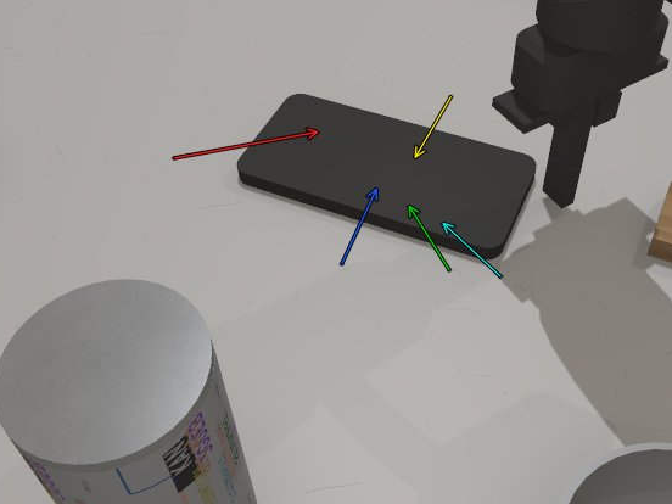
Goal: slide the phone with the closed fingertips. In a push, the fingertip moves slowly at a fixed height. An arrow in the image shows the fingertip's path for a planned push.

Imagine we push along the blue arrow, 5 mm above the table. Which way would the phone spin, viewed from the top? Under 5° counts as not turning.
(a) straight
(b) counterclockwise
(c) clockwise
a
